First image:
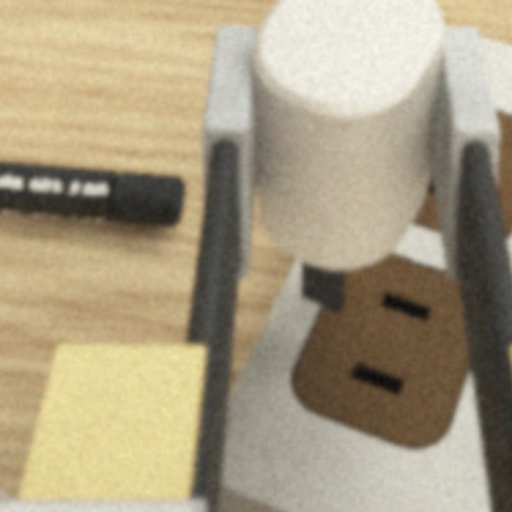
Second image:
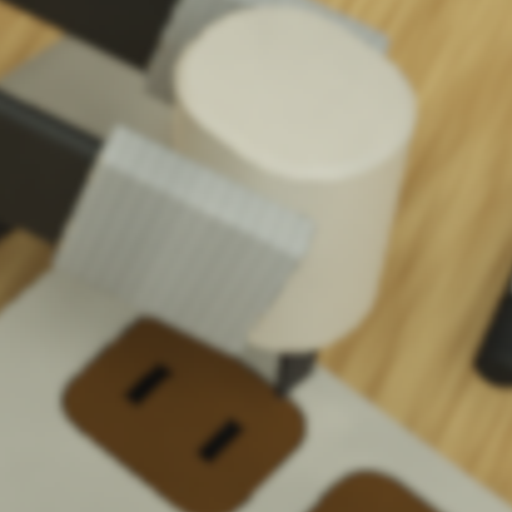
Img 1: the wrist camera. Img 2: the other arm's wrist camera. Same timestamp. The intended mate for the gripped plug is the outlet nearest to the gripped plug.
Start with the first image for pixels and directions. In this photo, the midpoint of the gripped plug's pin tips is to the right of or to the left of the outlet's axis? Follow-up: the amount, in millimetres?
left, 8.2 mm
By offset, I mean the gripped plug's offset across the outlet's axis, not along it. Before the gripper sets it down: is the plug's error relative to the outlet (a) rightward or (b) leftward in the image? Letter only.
b
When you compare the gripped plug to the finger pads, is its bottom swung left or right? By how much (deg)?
0.0 degrees
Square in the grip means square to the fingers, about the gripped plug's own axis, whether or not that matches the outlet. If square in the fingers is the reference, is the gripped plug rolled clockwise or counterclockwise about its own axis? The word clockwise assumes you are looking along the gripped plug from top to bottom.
clockwise
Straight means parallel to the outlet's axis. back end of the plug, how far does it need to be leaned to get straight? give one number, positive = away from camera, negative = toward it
+3.1°
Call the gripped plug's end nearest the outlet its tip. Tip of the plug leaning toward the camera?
No
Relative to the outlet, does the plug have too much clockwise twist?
Yes.
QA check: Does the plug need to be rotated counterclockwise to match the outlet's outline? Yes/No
Yes
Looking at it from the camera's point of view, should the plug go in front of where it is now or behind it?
front
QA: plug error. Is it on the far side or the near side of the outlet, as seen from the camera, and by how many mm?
Far side, 6.3 mm
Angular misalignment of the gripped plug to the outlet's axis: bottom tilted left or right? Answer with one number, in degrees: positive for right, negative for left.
1.1
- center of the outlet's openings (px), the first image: (391, 341)
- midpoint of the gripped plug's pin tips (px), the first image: (341, 268)
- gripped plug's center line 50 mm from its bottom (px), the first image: (348, 30)
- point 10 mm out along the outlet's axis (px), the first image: (396, 298)
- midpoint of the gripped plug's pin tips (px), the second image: (258, 356)
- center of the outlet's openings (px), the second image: (183, 412)
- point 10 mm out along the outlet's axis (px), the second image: (190, 372)
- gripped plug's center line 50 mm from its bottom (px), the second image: (296, 85)
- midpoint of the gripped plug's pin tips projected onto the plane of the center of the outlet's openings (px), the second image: (252, 384)
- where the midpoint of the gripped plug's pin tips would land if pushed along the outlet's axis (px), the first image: (339, 298)
